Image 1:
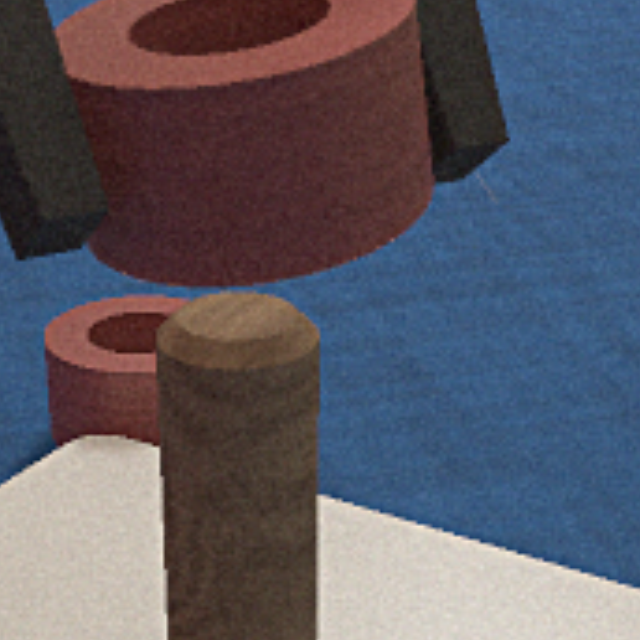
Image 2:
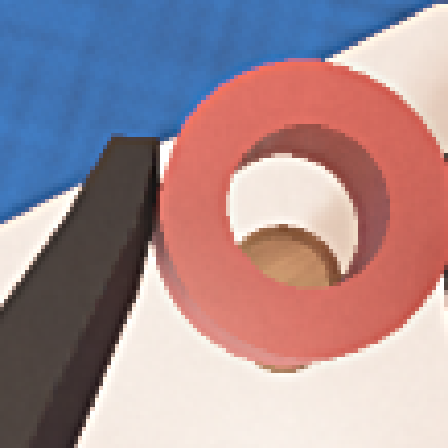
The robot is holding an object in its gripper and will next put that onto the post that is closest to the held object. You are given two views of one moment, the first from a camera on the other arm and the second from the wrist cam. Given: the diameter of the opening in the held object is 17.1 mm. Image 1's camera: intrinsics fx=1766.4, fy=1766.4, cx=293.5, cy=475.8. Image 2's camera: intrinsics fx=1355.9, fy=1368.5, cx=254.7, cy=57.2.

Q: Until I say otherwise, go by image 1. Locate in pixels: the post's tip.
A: x=237, y=315
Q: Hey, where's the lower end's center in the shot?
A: x=258, y=208
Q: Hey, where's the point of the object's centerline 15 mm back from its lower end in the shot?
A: x=232, y=44
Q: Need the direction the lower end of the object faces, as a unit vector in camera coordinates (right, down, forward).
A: [0.13, 0.84, 0.53]
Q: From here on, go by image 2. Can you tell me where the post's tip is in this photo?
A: x=281, y=285
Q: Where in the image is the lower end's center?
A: x=285, y=228
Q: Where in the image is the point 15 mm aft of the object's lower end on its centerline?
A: x=306, y=208
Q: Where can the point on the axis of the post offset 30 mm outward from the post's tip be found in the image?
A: x=280, y=251
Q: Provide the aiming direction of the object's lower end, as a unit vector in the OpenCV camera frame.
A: [-0.13, 0.26, 0.96]
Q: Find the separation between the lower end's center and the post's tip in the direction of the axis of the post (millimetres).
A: 12 mm
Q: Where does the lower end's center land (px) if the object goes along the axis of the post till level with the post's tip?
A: x=285, y=243
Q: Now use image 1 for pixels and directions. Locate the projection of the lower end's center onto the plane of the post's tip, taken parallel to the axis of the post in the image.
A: x=259, y=335
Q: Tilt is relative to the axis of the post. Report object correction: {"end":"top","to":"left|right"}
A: {"end":"top","to":"right"}
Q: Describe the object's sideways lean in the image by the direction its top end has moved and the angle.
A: Left, 8°
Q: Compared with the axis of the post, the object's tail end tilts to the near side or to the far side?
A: Near side
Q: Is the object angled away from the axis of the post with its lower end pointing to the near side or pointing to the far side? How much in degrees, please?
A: Far side, 4°
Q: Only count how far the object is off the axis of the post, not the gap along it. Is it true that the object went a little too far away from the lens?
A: No
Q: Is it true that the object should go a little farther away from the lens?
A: Yes
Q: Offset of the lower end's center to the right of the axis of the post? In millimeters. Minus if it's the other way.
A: +2
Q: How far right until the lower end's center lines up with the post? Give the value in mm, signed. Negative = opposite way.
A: -2
